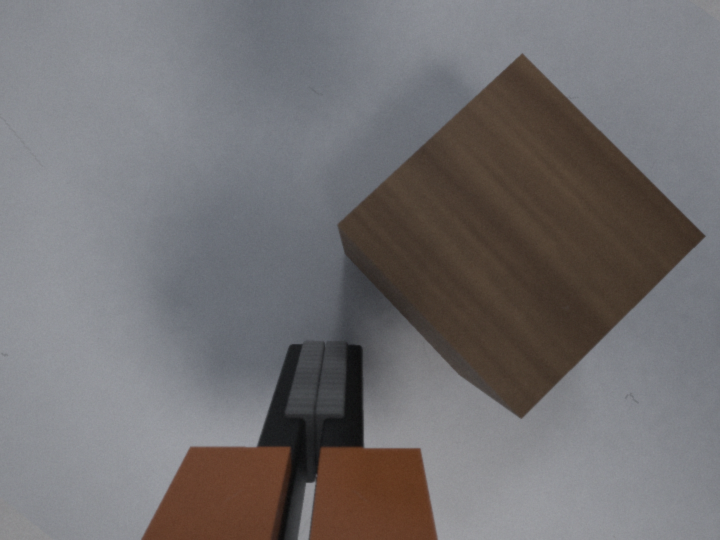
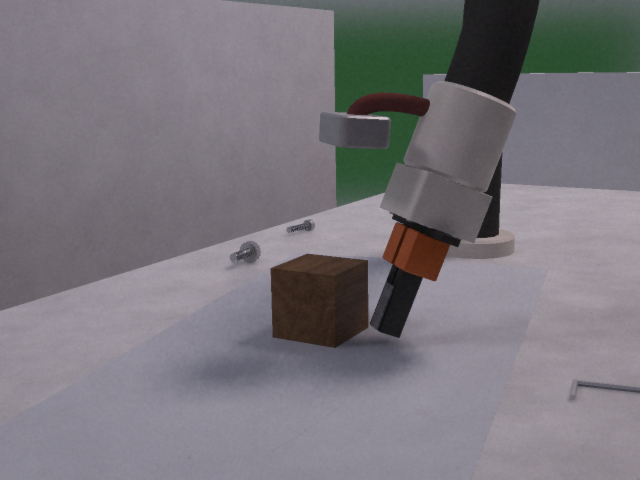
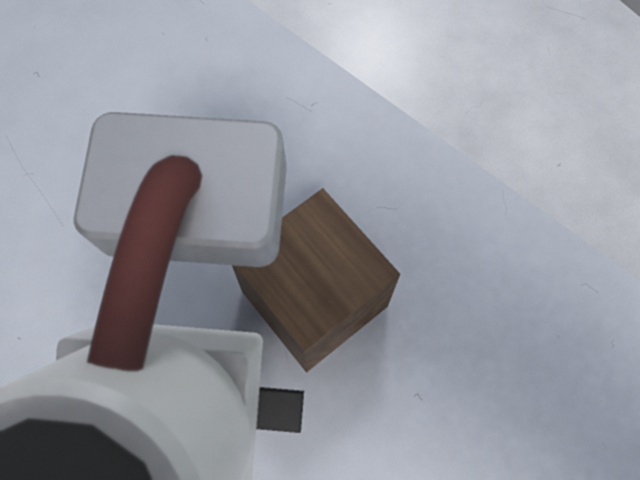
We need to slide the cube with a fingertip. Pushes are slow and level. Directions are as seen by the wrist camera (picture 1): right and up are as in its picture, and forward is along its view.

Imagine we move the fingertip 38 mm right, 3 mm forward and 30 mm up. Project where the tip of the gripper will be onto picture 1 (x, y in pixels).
(440, 276)

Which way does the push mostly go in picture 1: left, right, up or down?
right

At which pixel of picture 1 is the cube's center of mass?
(484, 247)

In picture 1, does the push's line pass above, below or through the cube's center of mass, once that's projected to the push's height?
Through it

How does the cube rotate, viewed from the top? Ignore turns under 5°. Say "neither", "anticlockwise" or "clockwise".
neither
